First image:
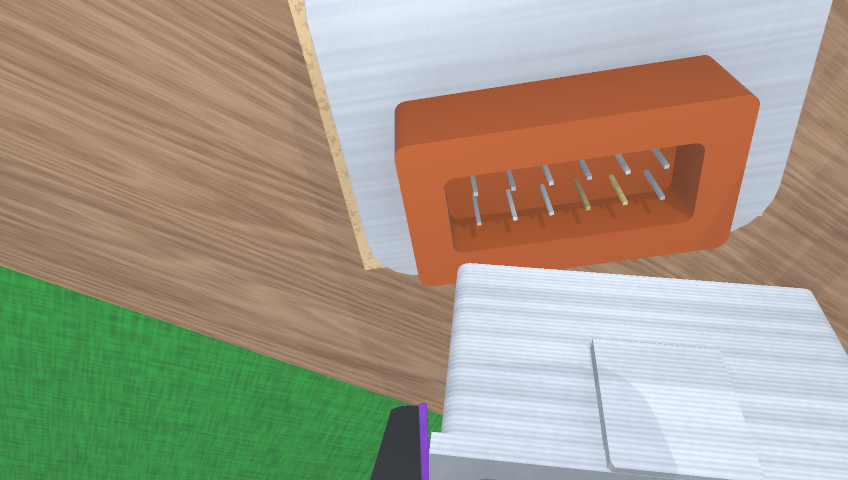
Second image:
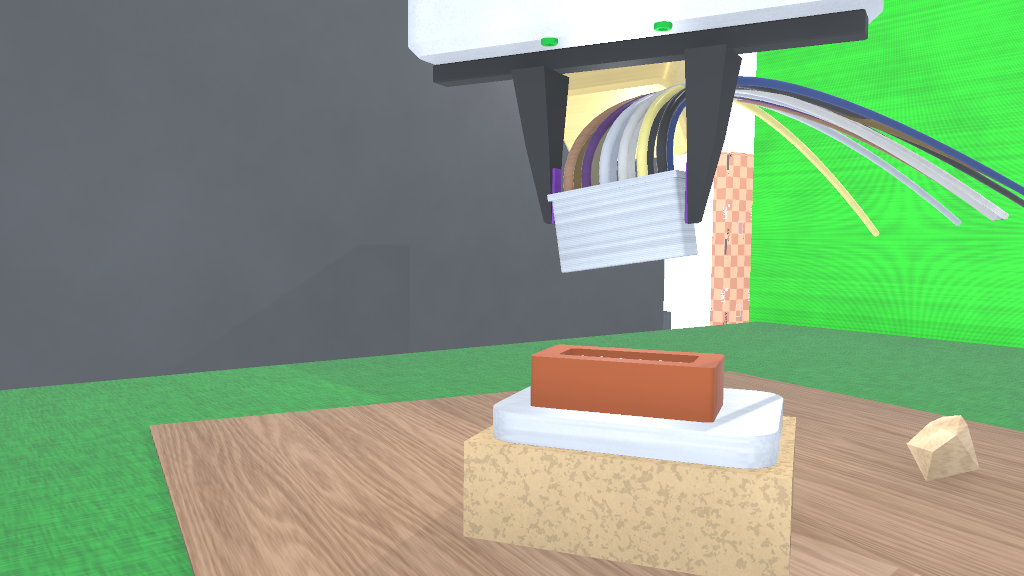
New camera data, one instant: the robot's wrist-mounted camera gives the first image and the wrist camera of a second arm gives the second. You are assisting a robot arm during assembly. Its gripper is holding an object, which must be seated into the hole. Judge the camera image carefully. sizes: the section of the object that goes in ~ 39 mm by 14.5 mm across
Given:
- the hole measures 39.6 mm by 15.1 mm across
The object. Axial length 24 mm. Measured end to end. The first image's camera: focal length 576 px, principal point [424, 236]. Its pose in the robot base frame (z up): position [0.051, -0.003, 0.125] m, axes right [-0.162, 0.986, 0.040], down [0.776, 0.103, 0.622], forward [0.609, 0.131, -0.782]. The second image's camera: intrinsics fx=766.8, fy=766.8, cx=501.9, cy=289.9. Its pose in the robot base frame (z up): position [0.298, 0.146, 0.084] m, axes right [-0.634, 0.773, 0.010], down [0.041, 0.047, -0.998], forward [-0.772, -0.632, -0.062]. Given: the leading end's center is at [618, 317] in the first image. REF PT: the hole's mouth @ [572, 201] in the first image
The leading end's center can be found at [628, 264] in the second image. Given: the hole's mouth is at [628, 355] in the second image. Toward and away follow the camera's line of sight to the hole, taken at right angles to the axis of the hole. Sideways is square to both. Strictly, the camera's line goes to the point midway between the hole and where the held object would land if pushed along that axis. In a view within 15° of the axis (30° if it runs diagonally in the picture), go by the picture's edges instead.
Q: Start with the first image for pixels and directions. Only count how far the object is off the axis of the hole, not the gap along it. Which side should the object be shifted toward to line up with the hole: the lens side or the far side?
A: the far side
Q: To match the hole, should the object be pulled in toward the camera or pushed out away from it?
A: Pushed out
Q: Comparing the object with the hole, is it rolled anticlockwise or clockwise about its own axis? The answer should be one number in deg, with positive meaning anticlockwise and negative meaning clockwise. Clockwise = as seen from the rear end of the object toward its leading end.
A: -8
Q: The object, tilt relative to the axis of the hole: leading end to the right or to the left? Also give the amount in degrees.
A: Right, 8 deg
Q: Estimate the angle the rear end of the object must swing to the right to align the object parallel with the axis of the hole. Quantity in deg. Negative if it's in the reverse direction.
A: 8
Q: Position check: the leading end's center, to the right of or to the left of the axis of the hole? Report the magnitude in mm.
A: 0 mm
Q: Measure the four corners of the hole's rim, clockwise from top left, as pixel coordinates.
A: [443, 179], [706, 141], [692, 221], [454, 254]
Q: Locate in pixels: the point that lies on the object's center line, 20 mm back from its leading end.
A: [649, 477]
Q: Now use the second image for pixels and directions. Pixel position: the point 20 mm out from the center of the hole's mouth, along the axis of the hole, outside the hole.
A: [629, 288]
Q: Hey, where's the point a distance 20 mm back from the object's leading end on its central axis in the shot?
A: [619, 197]
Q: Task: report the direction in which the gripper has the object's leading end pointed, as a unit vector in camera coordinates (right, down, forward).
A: [0.13, 0.99, 0.00]
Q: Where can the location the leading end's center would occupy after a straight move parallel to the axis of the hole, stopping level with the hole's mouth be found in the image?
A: [626, 353]
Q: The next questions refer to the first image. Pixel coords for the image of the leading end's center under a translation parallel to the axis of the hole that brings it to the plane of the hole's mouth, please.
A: [566, 190]
